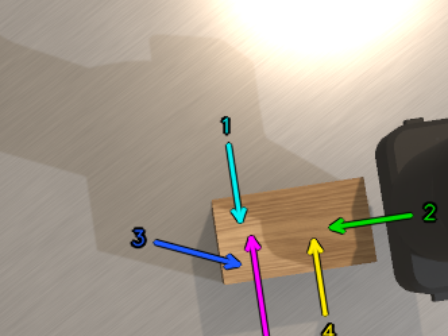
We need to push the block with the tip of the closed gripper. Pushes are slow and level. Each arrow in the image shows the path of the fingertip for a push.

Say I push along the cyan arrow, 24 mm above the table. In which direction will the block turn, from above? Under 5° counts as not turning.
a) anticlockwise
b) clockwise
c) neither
a
